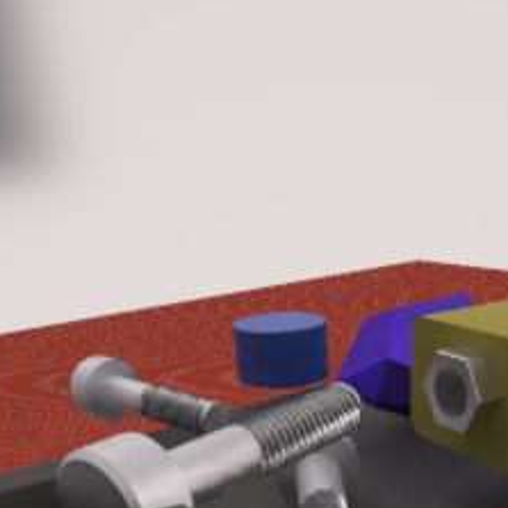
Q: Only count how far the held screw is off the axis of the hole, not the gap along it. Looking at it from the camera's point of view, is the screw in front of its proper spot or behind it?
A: behind
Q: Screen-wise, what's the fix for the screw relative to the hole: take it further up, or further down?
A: Take it further down on the screen.
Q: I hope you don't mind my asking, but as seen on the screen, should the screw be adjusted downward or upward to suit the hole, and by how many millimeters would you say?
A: Downward, 3.4 mm
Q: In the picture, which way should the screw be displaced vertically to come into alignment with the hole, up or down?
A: Down
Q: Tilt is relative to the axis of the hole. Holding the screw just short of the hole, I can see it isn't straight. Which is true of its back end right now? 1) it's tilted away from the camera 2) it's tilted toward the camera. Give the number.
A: 2
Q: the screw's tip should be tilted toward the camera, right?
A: yes
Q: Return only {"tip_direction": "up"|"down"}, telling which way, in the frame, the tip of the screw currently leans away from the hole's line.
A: {"tip_direction": "up"}
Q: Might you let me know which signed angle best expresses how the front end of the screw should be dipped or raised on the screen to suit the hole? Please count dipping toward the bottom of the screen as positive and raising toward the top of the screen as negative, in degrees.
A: +7°
